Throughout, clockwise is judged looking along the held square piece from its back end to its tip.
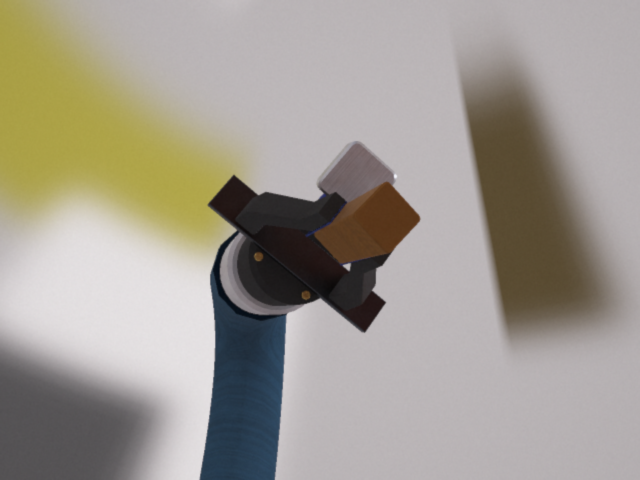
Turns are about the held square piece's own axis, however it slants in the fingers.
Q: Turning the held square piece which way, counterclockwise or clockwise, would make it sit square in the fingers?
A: Clockwise
